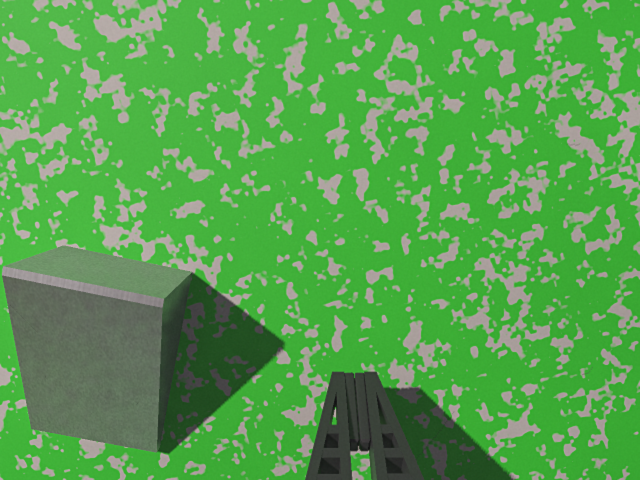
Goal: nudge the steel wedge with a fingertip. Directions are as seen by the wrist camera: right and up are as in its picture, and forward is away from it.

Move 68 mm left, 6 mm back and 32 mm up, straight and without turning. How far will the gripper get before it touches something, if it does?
About 41 mm
